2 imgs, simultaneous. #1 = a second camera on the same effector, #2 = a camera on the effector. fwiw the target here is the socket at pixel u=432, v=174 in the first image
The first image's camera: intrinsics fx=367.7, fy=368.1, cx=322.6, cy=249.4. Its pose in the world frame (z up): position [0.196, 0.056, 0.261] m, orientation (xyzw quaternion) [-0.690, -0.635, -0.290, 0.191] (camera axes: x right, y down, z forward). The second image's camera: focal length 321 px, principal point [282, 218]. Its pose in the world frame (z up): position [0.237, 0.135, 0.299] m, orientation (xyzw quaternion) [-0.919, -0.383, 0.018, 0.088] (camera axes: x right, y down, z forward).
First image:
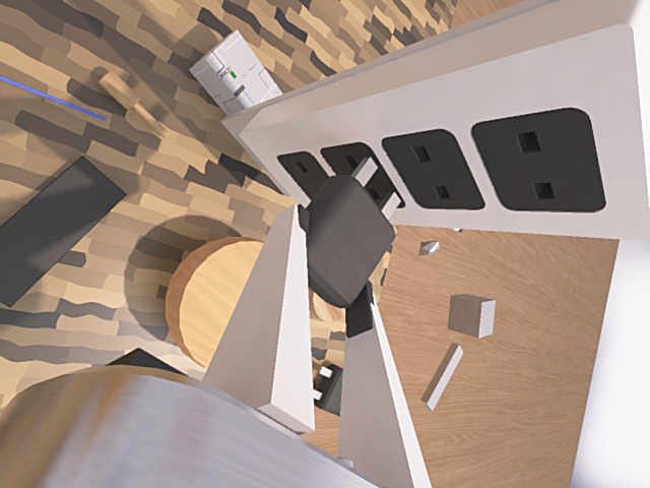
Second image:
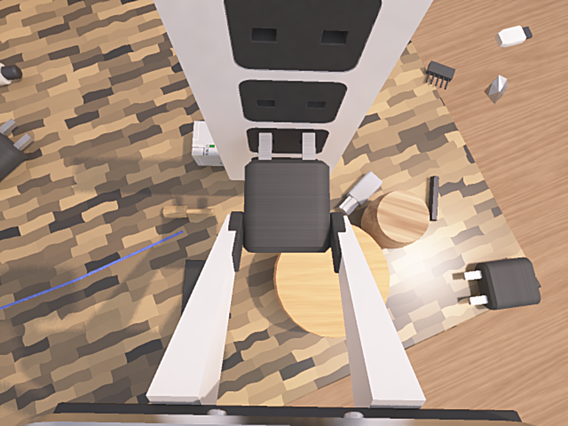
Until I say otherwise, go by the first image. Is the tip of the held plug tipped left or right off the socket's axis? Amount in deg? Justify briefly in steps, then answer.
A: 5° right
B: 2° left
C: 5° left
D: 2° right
Tip at [383, 179]
50 mm back along its center line: [324, 263]
If it were straight, that would be at [327, 263]
The difference has a component of 3.5 px left
At about 2.35 px/mm, that's 3.5 / 2.35 = 1.5 mm
Its tail end leans asin(1.5 / 50) = 2° that way, so its tip points right
=> D
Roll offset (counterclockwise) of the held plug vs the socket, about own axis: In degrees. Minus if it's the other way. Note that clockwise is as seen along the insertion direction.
3
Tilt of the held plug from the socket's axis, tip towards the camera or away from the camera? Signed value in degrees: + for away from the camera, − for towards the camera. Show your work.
Tip at [383, 179]
50 mm back along its center line: [324, 263]
If it were straight, that would be at [327, 263]
The difference has a component of 1.6 px away from the camera
At about 0.75 px/mm, that's 1.6 / 0.75 = 2.1 mm
Its tail end leans asin(2.1 / 50) = 2° that way, so its tip points towards the camera
=> -2
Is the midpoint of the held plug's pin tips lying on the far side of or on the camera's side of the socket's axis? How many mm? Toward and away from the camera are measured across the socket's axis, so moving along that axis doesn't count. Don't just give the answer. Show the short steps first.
The first image: tip at [383, 179], socket at [432, 174]
The second image: tip at [287, 133], socket at [291, 104]
Let g be the gap along the axis, d the offset away from the first image's camera, and s the offset to the right in the first image
s ≈ -16.9 mm
In the first image it looks 12.2 mm out along the axis: 0.79 g + 0.62 d + 0.04 s = 12.2
In the second image it looks -2.0 mm across the axis (right is positive): 0.62 d + 0.79 s = -2.0
Solving: g = 1.9 mm, d = 18.3 mm
=> 18.3 mm to the far side
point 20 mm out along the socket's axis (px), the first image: [410, 209]
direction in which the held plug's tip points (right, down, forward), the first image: [0.56, -0.78, 0.30]
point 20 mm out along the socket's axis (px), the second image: [290, 148]
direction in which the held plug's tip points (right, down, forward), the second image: [0.00, -0.99, 0.12]
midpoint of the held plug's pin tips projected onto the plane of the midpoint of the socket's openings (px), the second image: [287, 130]
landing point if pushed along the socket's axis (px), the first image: [385, 176]
